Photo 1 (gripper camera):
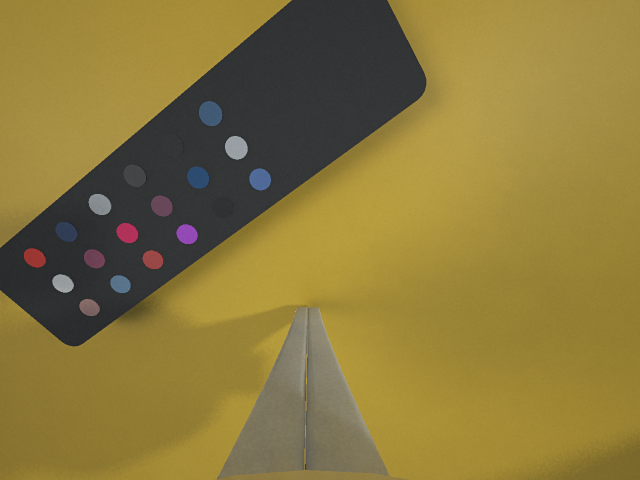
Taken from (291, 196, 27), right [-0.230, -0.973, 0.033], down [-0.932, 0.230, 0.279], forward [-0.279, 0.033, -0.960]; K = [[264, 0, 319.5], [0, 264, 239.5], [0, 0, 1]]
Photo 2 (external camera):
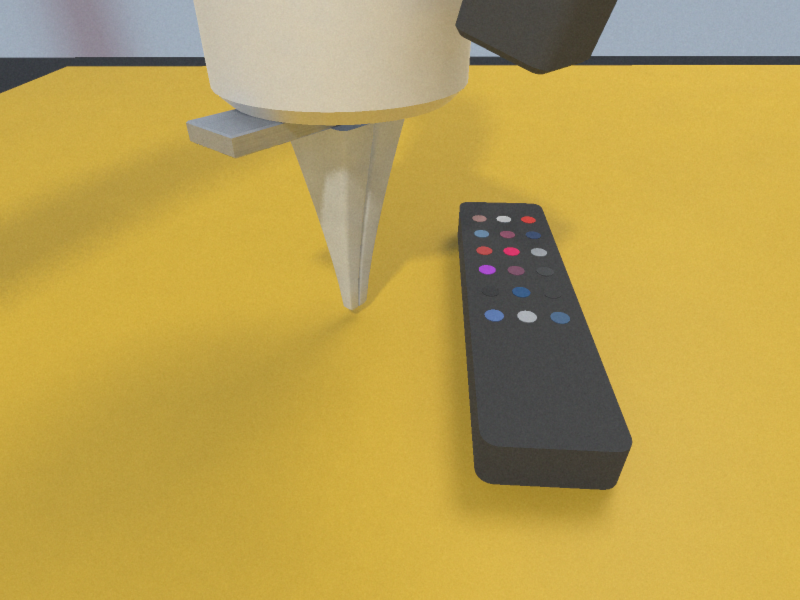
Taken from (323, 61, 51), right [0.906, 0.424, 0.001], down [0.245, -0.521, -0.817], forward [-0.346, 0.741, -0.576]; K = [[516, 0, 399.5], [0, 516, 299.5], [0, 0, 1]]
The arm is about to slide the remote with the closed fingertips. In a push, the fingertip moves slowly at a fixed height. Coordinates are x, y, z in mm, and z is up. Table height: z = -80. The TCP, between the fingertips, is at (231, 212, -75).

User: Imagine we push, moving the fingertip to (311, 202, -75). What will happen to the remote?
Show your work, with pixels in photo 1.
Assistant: The push goes from (307, 310) to (282, 109).
In photo 1, it goes mostly up.
The center of mass is at (199, 183). Projected to the push's height, it's at (203, 182).
The push's line passes right of the center of mass.
Pushing up, right of the center of mass, turns it counterclockwise.
Answer: It slides, and turns counterclockwise by about 20° (seen from above).
